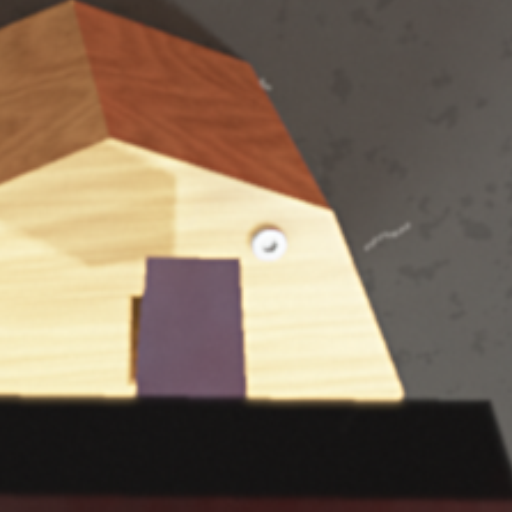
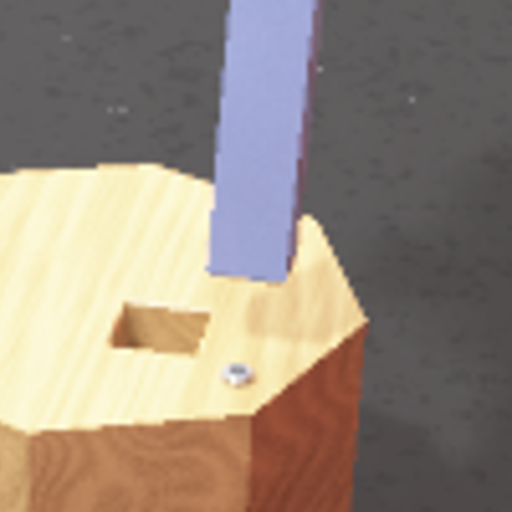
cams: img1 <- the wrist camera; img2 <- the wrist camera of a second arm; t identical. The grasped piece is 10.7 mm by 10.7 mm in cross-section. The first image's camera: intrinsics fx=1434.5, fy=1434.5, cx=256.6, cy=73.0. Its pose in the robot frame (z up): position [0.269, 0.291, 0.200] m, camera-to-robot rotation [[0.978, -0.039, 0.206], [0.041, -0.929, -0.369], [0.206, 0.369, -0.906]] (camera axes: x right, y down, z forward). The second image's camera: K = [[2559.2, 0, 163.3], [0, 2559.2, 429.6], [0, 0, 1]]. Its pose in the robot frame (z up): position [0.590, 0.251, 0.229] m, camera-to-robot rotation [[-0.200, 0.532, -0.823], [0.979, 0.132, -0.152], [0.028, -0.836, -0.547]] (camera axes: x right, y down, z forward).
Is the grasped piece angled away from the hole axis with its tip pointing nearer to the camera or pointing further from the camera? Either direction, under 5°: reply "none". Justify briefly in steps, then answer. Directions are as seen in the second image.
If it were straight, the grasped piece would be seen about 61° from end-on
It's seen about 70° from end-on
Its tail end leans 70 - 61 = 9° further from the camera, so its tip points nearer to the camera
=> nearer

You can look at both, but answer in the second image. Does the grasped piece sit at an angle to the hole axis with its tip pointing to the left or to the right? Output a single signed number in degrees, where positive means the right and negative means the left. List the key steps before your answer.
Tip at (251, 268)
30 mm back along its center line: (272, 50)
If it were straight, that would be at (262, 62)
The difference has a component of 10.7 px to the right
At about 7.81 px/mm, that's 10.7 / 7.81 = 1.4 mm
Its tail end leans asin(1.4 / 30) = 3° that way, so its tip points to the left
=> -3

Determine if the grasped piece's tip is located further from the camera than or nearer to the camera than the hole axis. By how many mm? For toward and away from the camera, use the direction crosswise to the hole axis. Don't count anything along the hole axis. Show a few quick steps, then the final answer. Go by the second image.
The second image: tip at (251, 268), hole at (160, 327)
The first image: tip at (192, 296), hole at (179, 336)
Let g be the gap along the axis, d the offset away from the second image's camera, and s the offset to the right in the second image
s ≈ 11.9 mm
In the second image it looks 8.3 mm out along the axis: 0.86 g + 0.51 d - 0.01 s = 8.3
In the first image it looks 2.7 mm across the axis (right is positive): -1.0 d + 0.1 s = 2.7
Solving: g = 10.7 mm, d = -1.5 mm
=> 1.5 mm nearer

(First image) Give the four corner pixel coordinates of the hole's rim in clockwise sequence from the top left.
(131, 297), (229, 290), (226, 374), (130, 382)

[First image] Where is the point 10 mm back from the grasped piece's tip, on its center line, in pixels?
(191, 342)

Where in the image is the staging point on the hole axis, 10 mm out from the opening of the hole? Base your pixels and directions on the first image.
(193, 382)

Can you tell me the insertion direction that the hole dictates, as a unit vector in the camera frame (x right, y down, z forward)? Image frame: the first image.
[-0.21, -0.37, 0.91]

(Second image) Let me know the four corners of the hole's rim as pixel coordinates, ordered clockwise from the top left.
(126, 300), (212, 311), (195, 355), (107, 344)

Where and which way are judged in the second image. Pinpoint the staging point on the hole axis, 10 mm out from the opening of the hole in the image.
(162, 263)

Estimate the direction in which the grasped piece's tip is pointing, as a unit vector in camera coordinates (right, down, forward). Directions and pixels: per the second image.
[-0.08, 0.91, 0.40]

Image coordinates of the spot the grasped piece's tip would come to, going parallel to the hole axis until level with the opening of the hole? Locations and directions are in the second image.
(247, 336)

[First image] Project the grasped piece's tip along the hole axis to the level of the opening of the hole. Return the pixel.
(177, 250)

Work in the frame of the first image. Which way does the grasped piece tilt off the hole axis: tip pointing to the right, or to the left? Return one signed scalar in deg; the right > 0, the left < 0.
9

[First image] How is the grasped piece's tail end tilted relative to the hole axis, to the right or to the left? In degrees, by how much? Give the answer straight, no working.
9° left
